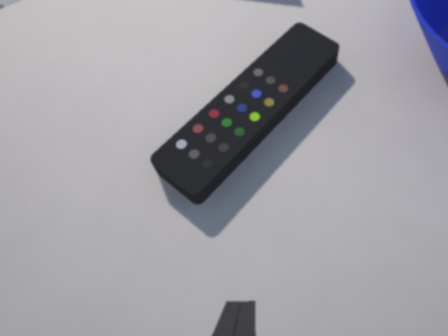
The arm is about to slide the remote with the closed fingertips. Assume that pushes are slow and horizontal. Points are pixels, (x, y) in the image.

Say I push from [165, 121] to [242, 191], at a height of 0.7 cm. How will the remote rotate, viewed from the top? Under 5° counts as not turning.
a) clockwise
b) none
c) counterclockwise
c
